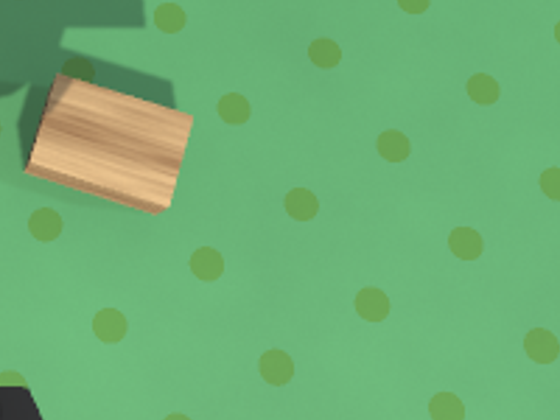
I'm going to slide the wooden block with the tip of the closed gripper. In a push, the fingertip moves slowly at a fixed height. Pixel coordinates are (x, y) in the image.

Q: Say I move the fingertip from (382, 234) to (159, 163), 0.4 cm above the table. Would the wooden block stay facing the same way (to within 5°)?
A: Yes

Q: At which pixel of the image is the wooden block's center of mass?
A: (106, 144)
